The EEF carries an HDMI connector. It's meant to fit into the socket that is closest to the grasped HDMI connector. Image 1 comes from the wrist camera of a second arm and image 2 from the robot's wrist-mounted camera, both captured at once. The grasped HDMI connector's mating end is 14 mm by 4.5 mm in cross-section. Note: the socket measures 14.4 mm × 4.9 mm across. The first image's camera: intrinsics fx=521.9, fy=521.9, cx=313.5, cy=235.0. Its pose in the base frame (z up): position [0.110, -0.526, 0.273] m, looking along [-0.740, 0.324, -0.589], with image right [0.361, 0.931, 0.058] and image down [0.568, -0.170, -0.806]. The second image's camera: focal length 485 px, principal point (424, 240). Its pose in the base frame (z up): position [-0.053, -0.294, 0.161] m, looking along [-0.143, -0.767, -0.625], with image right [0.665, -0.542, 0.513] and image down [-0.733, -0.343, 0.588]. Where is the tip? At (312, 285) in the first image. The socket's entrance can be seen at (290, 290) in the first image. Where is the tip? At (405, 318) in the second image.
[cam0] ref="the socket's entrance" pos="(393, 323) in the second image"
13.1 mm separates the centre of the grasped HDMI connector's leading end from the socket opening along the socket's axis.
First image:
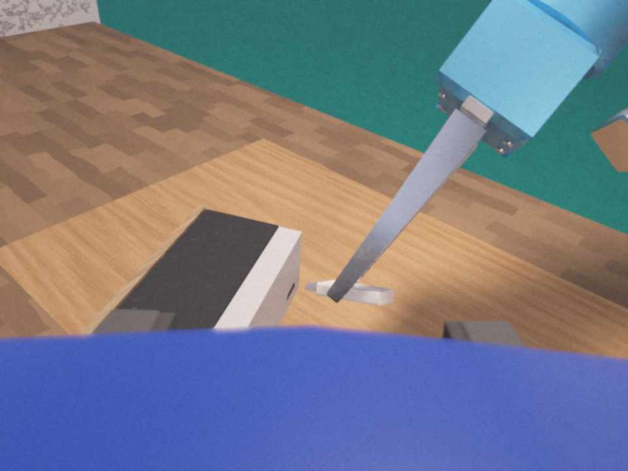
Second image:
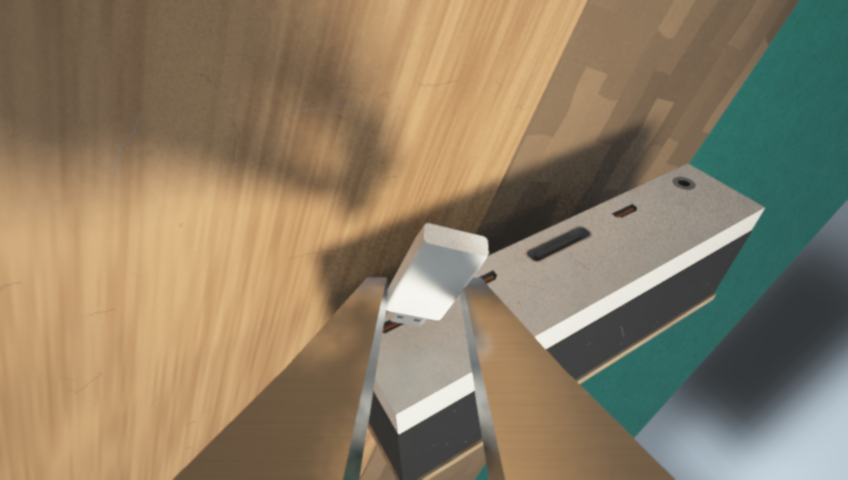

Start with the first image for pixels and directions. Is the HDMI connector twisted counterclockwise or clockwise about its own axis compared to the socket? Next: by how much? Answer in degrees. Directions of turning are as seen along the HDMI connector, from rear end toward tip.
clockwise, 31°
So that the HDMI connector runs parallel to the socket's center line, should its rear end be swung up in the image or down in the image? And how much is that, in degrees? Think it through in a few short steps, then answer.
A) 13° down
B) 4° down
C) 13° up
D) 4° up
Tip at (312, 285)
30 mm back along its center line: (356, 292)
If it were straight, that would be at (361, 297)
The difference has a component of 3.5 px up in the image
At about 1.76 px/mm, that's 3.5 / 1.76 = 2.0 mm
Its rear end leans asin(2.0 / 30) = 4° that way, so its tip points down in the image
=> B
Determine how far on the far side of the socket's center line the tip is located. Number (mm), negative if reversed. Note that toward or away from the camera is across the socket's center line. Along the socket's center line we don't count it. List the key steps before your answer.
The first image: tip at (312, 285), socket at (290, 290)
The second image: tip at (405, 318), socket at (393, 323)
Let g be the gap along the axis, d the offset away from the first image's camera, and s the offset downward in the first image
s ≈ -6.4 mm
In the first image it looks 11.3 mm out along the axis: 0.98 g + 0.22 d = 11.3
In the second image it looks 4.1 mm across the axis (right is positive): -0.94 d + 0.33 s = 4.1
Solving: g = 13.0 mm, d = -6.6 mm
=> -6.6
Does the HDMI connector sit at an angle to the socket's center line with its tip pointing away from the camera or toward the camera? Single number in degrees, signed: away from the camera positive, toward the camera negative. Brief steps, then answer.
If it were straight, the HDMI connector would be seen about 79° from end-on
It's seen about 58° from end-on
Its rear end leans 79 - 58 = 21° toward the camera, so its tip points away from the camera
=> 21
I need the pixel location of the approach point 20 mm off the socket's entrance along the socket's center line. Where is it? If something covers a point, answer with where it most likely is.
(322, 298)
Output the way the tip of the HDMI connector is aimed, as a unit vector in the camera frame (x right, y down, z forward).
[-0.84, -0.09, 0.54]
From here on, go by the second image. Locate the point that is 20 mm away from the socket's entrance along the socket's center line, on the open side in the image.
(390, 289)
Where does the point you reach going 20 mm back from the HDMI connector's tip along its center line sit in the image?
(423, 290)
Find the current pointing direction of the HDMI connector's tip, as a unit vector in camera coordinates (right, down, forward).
[-0.33, 0.58, 0.75]
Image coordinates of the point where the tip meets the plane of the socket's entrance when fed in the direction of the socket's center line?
(406, 340)
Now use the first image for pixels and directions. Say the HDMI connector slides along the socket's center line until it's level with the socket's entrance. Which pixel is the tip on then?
(291, 279)
